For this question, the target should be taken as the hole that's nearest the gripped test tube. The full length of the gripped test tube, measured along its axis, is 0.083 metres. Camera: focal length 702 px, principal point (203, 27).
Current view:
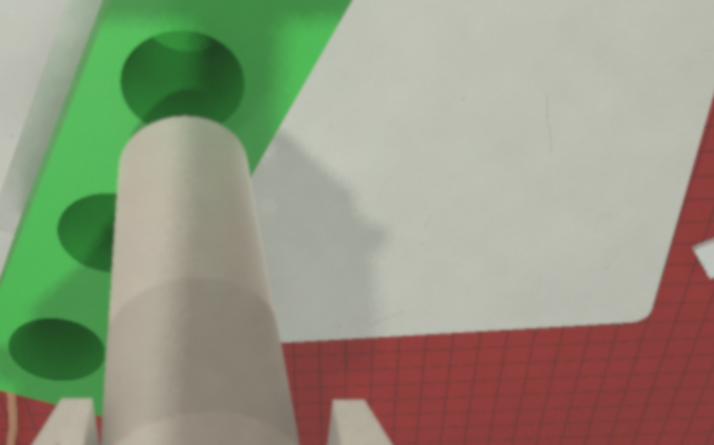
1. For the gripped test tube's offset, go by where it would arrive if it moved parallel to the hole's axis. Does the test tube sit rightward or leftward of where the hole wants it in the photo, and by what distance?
Rightward, 1.4 mm
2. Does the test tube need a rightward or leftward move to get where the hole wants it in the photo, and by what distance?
Leftward, 1.4 mm
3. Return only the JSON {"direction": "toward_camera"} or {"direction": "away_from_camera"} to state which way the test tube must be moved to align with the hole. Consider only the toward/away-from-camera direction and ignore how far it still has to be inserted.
{"direction": "toward_camera"}
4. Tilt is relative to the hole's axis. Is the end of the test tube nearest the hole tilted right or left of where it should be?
left
